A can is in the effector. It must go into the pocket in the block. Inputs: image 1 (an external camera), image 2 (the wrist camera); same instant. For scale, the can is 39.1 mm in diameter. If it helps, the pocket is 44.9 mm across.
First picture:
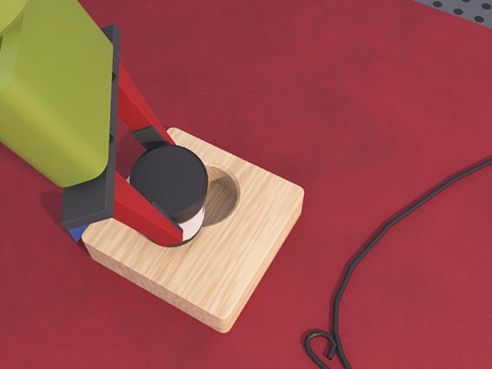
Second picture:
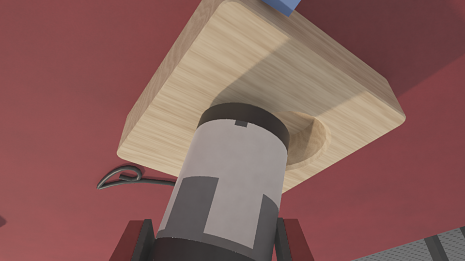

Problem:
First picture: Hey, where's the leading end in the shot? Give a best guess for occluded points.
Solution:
(170, 216)

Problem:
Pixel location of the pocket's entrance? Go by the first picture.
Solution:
(201, 192)

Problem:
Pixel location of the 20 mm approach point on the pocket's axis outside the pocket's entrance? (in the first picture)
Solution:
(199, 175)

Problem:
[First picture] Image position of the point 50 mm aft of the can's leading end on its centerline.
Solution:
(169, 190)

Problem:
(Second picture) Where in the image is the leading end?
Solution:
(244, 129)

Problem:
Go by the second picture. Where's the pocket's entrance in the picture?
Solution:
(280, 145)

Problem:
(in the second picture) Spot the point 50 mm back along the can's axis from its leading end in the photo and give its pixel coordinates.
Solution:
(214, 247)

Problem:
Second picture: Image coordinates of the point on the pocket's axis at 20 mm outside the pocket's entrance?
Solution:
(285, 180)

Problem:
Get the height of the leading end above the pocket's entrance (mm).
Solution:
5.7 mm

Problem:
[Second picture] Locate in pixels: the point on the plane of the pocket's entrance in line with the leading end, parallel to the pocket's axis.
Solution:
(244, 119)

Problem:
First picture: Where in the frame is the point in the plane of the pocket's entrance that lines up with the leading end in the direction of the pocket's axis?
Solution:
(171, 221)

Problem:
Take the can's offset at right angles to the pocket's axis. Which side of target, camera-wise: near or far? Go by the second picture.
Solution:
Near.

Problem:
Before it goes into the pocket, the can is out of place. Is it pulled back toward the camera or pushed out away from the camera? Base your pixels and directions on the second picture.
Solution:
Pulled back

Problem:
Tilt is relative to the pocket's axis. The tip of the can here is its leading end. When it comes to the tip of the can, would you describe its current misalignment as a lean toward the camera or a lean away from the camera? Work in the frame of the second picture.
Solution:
Toward

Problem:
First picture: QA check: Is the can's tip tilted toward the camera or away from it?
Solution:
The tip is tilted 15° away from the camera.

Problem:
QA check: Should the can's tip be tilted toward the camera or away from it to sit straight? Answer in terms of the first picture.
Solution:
The tip should be tilted 15° toward the camera.
